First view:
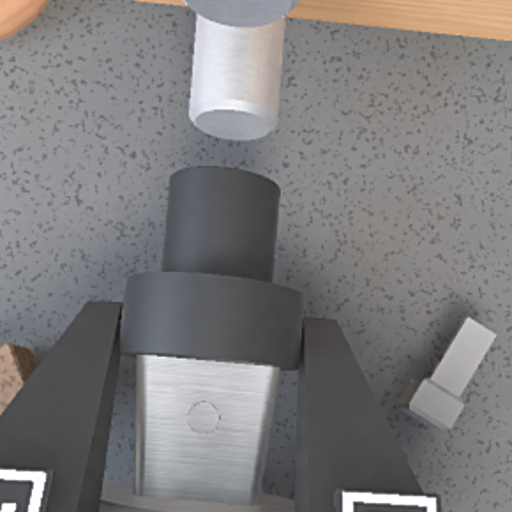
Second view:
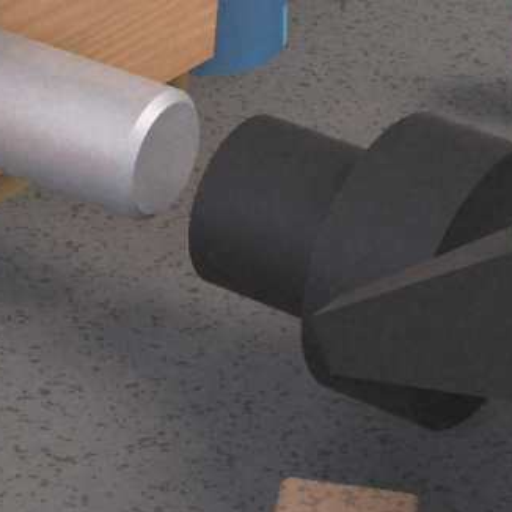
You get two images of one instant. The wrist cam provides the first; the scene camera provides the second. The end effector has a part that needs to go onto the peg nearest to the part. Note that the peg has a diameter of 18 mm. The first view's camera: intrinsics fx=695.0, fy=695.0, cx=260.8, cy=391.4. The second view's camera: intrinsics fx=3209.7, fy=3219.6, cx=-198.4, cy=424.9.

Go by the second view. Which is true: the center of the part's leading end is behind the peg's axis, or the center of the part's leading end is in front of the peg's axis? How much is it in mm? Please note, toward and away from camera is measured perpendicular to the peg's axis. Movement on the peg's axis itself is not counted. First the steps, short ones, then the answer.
The second view: leading end at (237, 198), peg at (166, 158)
The first view: leading end at (225, 184), peg at (232, 125)
Let g be the gap along the axis, d the offset away from the second view's camera, and s the offset downward in the second view
s ≈ 1.8 mm
In the second view it looks 10.4 mm out along the axis: 0.88 g + 0.48 d = 10.4
In the first view it looks -0.6 mm across the axis (right is positive): 0.88 d - 0.48 s = -0.6
Solving: g = 11.7 mm, d = 0.3 mm
So: 0.3 mm behind
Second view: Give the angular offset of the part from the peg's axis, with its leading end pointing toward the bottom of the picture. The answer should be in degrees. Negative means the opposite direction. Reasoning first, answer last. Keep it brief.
Leading end at (237, 198)
20 mm back along its center line: (370, 248)
If it were straight, that would be at (371, 246)
The difference has a component of 2.3 px toward the bottom of the picture
At about 8.04 px/mm, that's 2.3 / 8.04 = 0.3 mm
Its rear end leans asin(0.3 / 20) = 1° that way, so its leading end points toward the top of the picture
So: -1
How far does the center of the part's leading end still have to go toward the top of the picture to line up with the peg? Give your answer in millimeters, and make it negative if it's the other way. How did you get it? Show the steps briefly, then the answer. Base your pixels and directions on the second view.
Leading end at (237, 198), peg at (166, 158)
Gap along the axis ≈ 11.6 mm
Pushed straight on, it lands at (163, 171)
Its miss has a component of 13.8 px toward the bottom of the picture
Scale that way ≈ 7.71 px/mm
Offset = 13.8 / 7.71 = 1.8 mm
So: 1.8
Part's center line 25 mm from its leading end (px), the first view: (214, 306)
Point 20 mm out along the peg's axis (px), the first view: (225, 223)
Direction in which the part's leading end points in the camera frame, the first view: [0.09, -1.00, 0.01]
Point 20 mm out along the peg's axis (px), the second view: (296, 204)
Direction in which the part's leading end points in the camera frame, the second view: [-0.76, -0.35, 0.55]
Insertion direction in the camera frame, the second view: [-0.77, -0.34, 0.55]
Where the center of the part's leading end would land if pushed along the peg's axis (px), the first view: (229, 128)
